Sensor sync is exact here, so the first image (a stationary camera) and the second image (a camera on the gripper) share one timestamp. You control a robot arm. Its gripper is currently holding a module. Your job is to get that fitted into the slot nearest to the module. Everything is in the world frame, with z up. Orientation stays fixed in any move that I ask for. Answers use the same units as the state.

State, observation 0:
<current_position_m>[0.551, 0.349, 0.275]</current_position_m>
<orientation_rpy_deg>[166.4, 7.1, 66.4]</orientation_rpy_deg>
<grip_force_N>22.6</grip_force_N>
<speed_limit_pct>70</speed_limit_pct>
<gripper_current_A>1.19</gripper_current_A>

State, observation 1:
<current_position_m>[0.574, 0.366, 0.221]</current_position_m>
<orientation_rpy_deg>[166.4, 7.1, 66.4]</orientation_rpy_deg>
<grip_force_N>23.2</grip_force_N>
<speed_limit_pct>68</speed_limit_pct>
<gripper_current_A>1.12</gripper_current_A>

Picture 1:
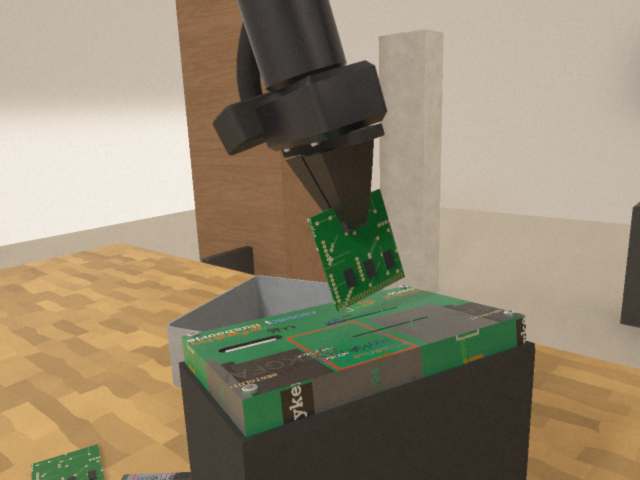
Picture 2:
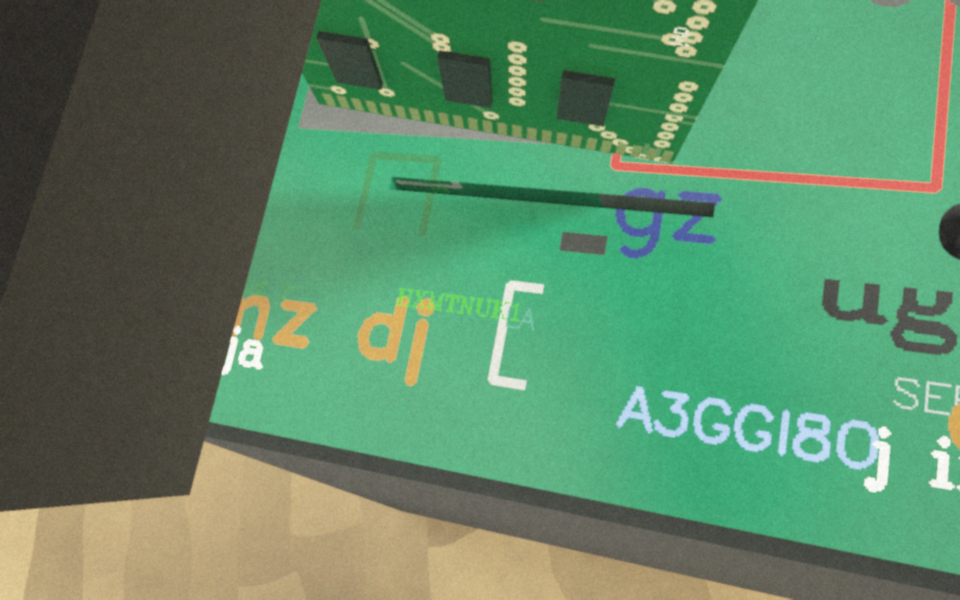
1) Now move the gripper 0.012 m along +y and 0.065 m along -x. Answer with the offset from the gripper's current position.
[-0.065, 0.012, 0.000]

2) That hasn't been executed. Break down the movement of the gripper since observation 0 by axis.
[0.023, 0.017, -0.054]
